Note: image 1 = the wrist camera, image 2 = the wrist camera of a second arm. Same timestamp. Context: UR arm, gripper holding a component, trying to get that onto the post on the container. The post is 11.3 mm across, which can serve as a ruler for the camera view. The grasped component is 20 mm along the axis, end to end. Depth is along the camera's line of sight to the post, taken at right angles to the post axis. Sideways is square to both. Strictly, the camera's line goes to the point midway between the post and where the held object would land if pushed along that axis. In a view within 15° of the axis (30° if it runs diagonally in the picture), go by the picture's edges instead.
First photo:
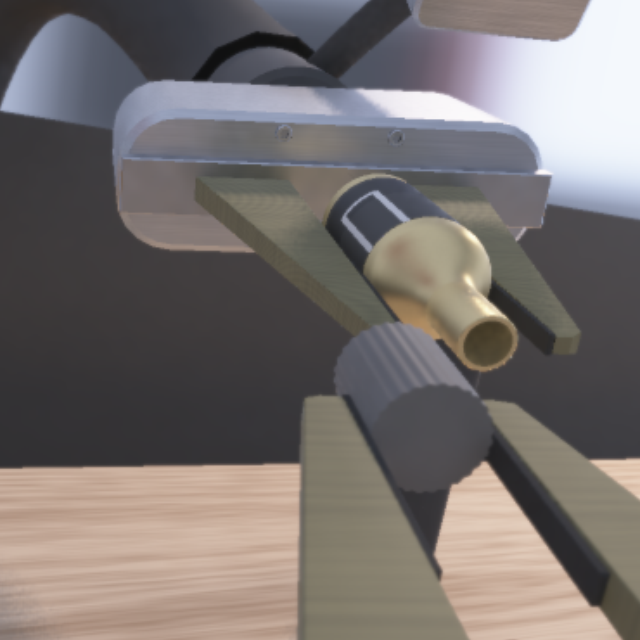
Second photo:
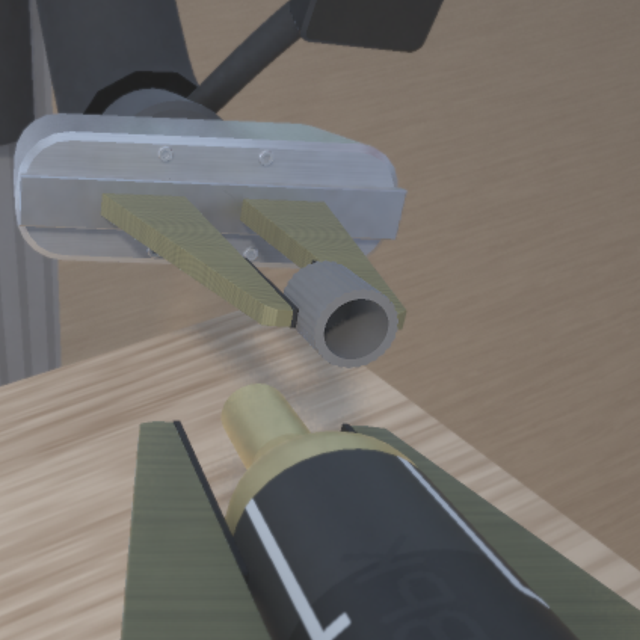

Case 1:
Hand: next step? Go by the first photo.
Move the component 15.6 mm right and 23.6 mm away from the camera. Then guide it straight on.
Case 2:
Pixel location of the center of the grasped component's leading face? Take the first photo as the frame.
(388, 372)
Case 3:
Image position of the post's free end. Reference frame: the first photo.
(488, 343)
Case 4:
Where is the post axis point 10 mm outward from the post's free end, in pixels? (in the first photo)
(510, 367)
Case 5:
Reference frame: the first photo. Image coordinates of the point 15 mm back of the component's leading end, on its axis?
(418, 420)
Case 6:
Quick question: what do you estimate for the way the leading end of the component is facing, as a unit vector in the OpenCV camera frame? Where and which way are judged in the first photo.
[-0.04, -0.38, 0.92]
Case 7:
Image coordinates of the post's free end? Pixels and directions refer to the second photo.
(253, 413)
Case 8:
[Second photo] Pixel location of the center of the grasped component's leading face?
(356, 329)
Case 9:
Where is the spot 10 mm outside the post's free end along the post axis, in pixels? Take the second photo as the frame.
(237, 388)
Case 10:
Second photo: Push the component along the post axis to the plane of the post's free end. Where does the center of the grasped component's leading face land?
(419, 384)
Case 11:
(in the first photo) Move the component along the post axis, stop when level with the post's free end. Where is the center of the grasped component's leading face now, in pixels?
(345, 309)
